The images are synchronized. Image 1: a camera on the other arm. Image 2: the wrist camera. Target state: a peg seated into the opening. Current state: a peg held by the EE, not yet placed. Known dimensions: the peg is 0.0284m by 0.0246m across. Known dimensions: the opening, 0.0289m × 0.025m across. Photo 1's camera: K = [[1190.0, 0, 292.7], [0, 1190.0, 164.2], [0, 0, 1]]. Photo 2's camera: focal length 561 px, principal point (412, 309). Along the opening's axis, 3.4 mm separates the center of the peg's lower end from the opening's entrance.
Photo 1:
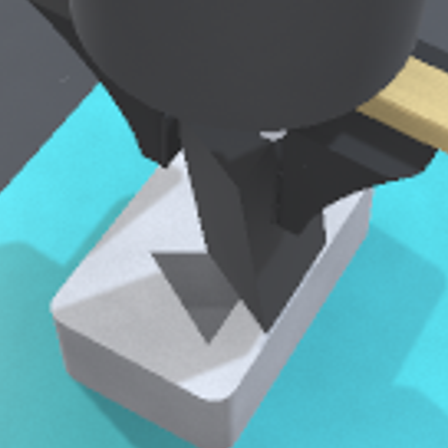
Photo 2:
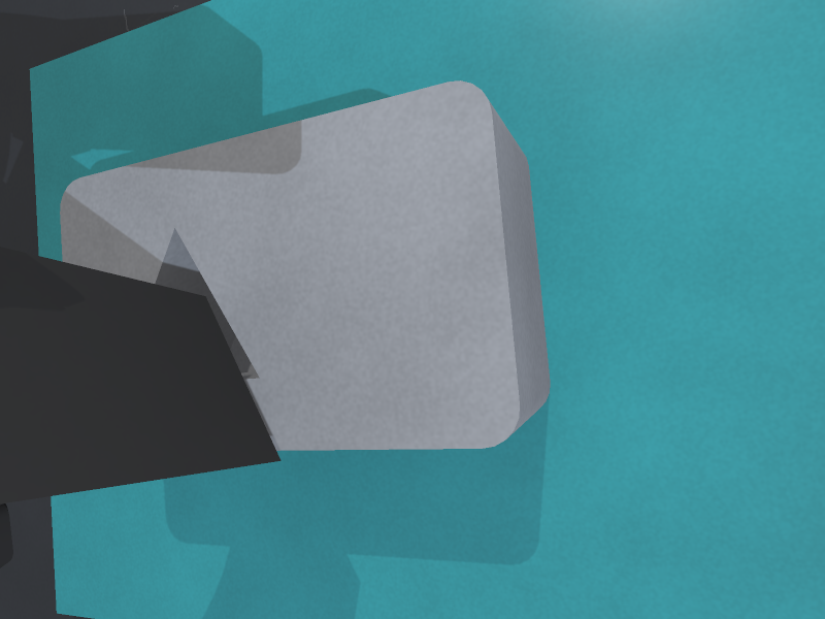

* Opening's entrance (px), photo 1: (210, 282)
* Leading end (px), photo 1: (266, 275)
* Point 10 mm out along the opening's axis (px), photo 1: (209, 258)
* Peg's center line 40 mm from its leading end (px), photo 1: (245, 161)
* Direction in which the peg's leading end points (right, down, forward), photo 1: [0.09, 0.65, 0.75]
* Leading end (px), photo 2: (202, 404)
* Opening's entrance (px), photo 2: (181, 330)
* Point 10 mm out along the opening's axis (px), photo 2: (129, 331)
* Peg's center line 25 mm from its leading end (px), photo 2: (34, 404)
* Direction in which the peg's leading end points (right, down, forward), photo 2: [0.39, 0.15, 0.91]
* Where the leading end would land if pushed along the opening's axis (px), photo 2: (218, 400)
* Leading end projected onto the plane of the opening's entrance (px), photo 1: (266, 283)
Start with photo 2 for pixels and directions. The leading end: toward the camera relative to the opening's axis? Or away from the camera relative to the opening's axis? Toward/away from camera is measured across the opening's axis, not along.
Toward
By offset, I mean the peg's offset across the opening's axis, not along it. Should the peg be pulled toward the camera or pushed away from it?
pushed
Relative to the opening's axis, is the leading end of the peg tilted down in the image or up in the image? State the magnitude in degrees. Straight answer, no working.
Down, 8°
